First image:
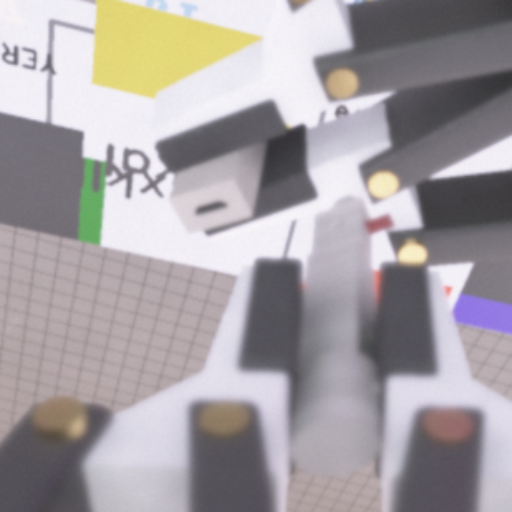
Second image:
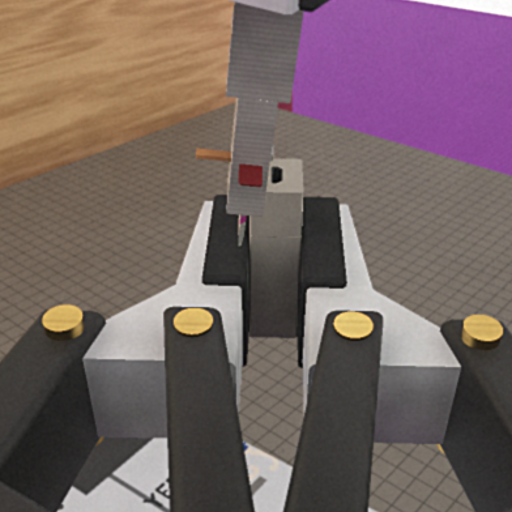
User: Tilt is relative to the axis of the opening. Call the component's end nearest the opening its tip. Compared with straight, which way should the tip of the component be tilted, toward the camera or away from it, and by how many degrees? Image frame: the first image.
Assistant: Toward the camera, 8°
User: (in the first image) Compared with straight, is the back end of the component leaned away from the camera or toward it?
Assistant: Toward the camera
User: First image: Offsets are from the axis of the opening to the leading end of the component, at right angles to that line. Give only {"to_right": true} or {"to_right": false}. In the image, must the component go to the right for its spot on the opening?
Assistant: {"to_right": false}
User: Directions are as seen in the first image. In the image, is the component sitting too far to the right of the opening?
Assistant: Yes
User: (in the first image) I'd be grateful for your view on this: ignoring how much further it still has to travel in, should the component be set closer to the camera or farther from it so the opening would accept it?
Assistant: farther
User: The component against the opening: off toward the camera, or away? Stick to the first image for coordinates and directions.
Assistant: toward the camera
